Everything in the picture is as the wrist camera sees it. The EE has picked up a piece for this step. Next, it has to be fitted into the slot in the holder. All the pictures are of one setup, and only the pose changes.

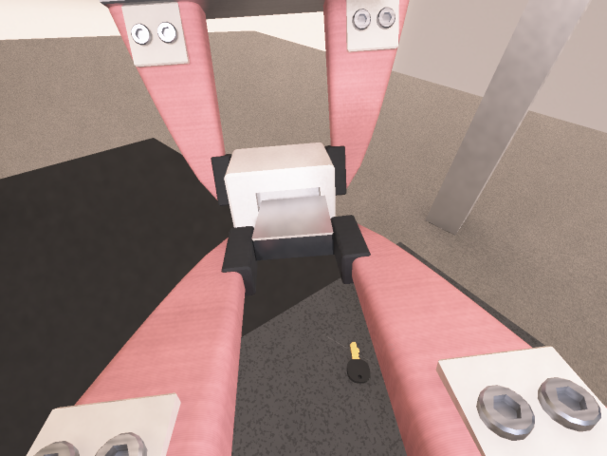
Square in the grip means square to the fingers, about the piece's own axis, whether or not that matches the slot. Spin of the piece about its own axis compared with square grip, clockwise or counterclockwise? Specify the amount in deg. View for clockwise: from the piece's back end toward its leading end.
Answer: 0°
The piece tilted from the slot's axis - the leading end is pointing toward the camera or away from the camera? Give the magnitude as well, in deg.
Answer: away, 4°

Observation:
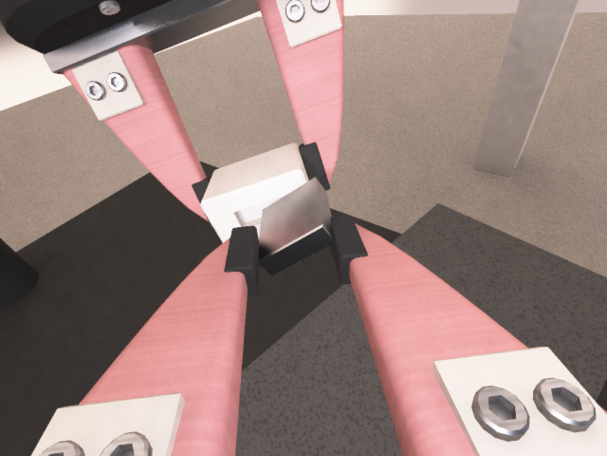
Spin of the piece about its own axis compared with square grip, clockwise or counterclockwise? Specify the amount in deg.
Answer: counterclockwise, 30°
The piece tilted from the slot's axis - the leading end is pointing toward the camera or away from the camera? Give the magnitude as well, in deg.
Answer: toward, 2°
